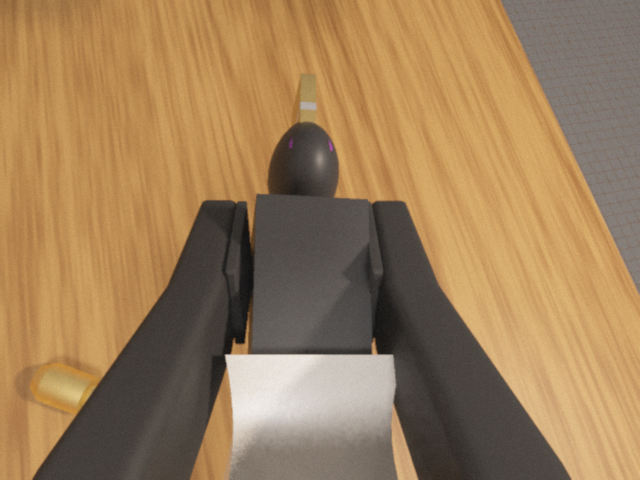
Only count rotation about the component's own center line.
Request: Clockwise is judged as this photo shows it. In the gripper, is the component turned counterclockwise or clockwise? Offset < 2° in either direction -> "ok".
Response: clockwise
